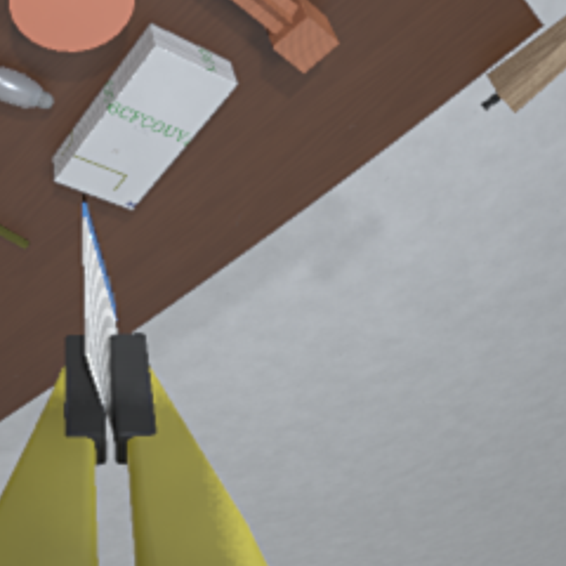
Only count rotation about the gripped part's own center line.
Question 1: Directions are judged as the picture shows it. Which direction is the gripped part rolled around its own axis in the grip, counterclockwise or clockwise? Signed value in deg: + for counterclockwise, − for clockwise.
+13
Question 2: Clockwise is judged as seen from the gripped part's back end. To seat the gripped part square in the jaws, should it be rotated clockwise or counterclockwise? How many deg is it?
clockwise, 13 degrees
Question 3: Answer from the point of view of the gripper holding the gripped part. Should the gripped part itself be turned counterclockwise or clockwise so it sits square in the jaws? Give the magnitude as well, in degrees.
clockwise, 13 degrees
